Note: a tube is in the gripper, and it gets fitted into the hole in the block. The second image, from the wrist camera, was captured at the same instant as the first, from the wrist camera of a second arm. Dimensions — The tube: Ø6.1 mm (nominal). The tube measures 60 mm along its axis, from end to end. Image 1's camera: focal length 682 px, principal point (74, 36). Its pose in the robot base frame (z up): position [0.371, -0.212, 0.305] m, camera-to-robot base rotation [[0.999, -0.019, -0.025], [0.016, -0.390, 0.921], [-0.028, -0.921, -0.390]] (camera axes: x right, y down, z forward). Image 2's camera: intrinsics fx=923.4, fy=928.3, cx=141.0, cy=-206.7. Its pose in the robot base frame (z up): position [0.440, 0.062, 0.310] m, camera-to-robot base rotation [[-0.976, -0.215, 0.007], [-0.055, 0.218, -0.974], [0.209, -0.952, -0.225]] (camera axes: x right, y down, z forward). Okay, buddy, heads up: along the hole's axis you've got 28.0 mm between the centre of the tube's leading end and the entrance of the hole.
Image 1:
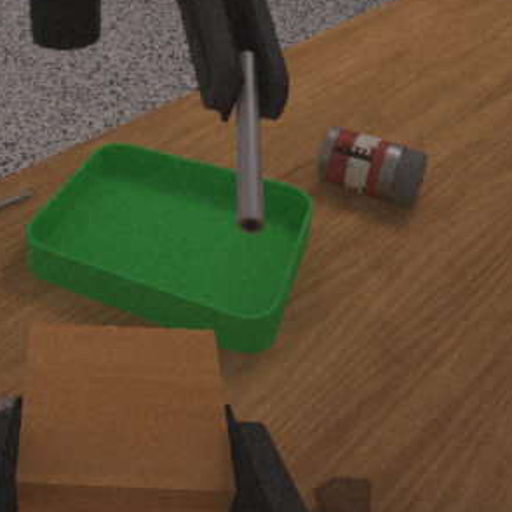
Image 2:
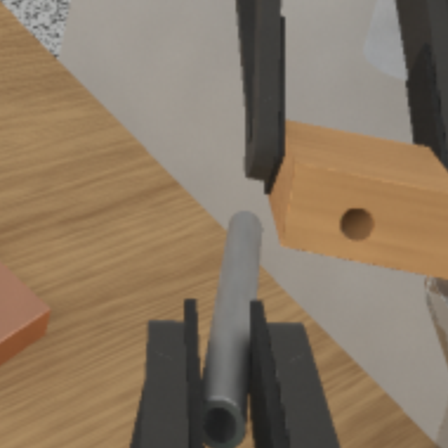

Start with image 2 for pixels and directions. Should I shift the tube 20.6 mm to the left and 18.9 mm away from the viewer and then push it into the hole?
No. That move goes the wrong way. Tilt the tube's tail end 6° to the right and 6° away from the viewer, pivoting on its tip. Shift the tube 20.6 mm to the right and 18.9 mm away from the viewer. Then push it straight in.
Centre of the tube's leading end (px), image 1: (250, 225)
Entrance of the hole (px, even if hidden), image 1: (135, 354)
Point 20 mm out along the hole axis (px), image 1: (132, 268)
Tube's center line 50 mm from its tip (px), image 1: (246, 80)
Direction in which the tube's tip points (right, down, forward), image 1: [-0.17, 0.62, -0.77]
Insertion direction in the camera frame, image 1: [-0.04, 0.60, -0.80]
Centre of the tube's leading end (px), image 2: (245, 228)
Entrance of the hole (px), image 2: (357, 225)
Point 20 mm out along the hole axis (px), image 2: (378, 273)
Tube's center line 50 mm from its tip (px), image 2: (226, 379)
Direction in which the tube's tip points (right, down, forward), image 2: [0.16, 0.08, 0.98]
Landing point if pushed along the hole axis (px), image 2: (234, 168)
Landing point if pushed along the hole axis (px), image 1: (275, 341)

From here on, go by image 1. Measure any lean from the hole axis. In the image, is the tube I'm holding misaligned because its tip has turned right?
No

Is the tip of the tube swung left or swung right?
It's swung left.
